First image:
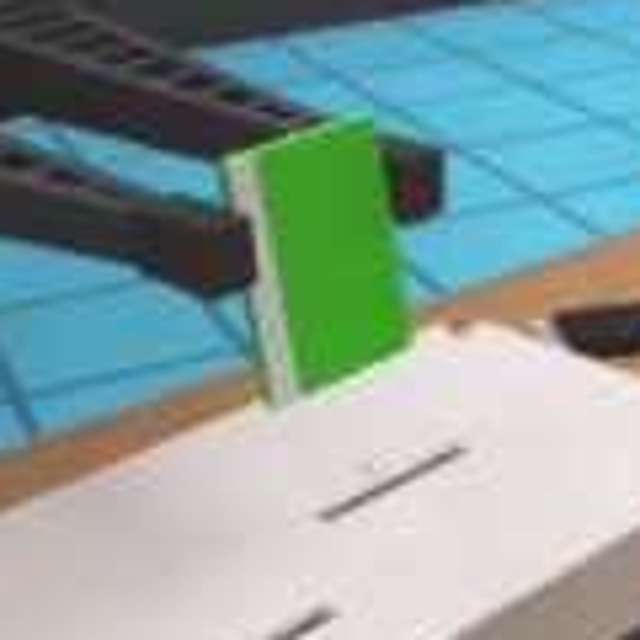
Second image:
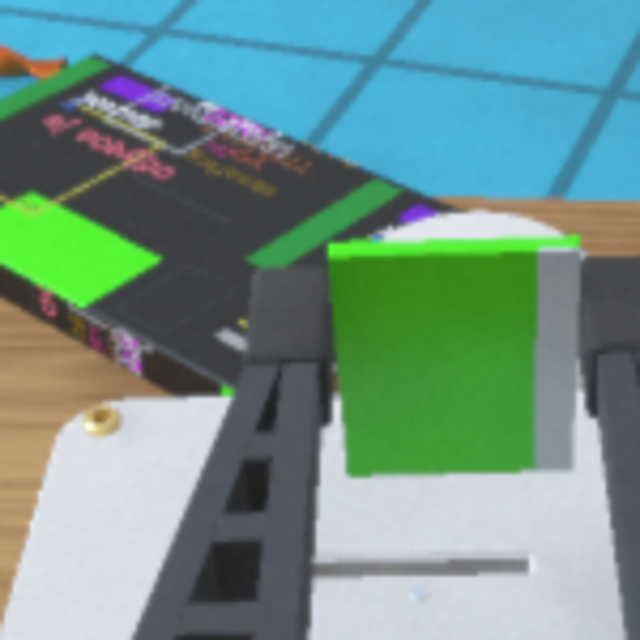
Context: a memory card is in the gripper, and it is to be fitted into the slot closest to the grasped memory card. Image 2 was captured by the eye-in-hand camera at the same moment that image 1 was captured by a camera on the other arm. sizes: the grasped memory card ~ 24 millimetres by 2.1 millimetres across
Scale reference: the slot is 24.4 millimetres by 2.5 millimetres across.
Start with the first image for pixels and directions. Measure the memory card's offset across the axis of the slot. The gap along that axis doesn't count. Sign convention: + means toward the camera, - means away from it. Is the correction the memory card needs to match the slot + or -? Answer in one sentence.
The correction is -.
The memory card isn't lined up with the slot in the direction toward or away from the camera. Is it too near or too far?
Too near
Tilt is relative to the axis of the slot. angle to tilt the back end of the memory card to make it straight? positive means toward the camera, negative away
+6°
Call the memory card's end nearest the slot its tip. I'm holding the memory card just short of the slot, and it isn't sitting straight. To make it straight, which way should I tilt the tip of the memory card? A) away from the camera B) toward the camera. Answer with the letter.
A
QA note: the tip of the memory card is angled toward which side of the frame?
Right
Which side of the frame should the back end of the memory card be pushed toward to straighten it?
Right
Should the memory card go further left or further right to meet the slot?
right
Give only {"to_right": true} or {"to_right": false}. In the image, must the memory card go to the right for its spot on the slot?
{"to_right": true}
